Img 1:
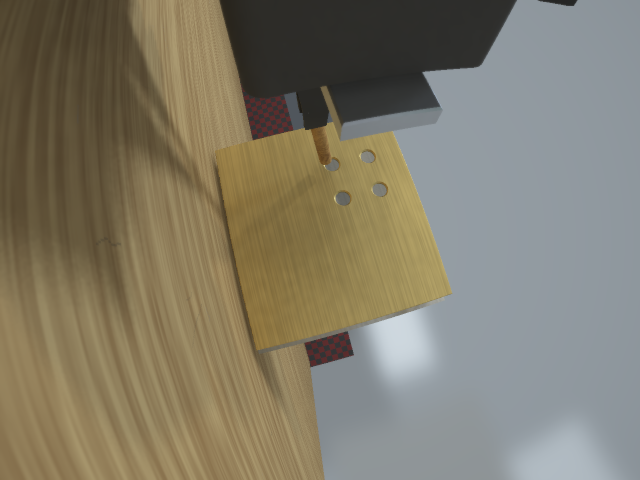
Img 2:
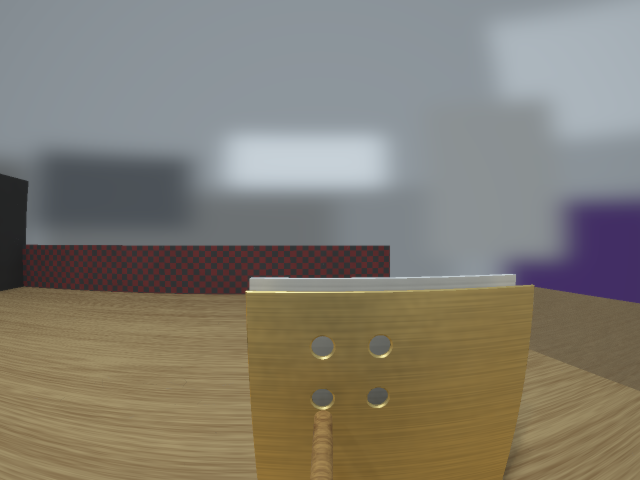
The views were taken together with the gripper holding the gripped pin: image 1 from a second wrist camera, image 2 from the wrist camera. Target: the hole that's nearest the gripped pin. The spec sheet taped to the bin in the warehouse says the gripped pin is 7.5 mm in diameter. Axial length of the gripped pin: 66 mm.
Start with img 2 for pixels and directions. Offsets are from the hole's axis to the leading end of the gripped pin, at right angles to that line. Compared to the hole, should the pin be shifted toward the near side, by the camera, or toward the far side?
Toward the near side, 5 mm.

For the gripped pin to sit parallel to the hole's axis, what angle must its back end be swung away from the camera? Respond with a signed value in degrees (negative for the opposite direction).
-8

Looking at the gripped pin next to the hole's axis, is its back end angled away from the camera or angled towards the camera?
Away

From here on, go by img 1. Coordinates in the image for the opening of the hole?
(332, 164)

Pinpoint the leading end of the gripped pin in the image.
(325, 159)

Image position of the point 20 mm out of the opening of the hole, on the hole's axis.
(333, 148)

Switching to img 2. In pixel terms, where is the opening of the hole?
(322, 399)

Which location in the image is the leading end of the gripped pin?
(323, 417)

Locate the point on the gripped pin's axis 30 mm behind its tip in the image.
(321, 468)

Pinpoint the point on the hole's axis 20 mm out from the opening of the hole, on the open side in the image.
(322, 421)

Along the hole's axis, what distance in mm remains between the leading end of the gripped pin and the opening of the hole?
9 mm

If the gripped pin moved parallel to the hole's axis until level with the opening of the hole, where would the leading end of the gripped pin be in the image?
(323, 408)

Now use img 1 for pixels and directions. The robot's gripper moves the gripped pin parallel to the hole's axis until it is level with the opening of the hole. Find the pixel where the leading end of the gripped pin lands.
(325, 166)

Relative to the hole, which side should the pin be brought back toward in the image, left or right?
Right

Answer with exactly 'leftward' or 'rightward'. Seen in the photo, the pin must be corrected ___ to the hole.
rightward
